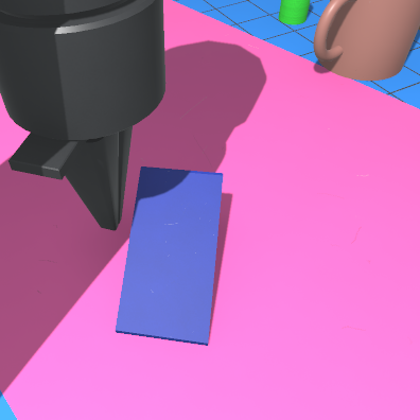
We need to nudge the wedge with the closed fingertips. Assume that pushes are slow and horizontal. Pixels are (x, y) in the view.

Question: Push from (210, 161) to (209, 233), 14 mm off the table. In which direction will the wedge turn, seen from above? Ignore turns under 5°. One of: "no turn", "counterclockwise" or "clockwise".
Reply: clockwise

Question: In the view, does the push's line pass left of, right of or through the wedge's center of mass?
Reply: Right of it

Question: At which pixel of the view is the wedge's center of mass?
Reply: (175, 238)

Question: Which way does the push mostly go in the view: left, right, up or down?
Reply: down
